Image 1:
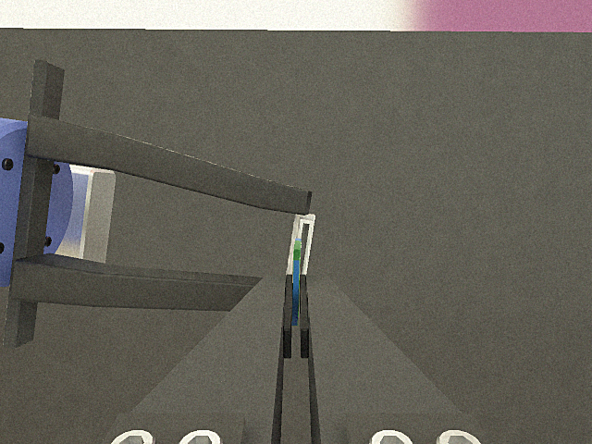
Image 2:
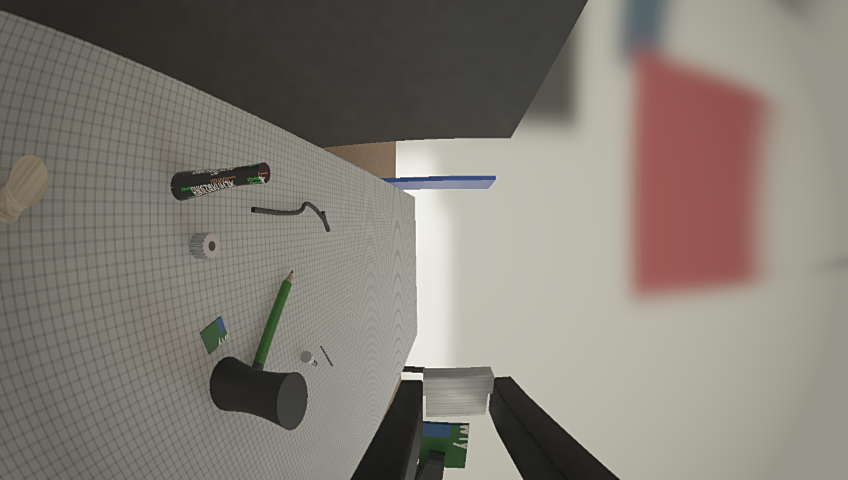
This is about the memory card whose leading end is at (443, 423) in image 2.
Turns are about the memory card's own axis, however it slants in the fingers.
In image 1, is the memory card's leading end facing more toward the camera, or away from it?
away
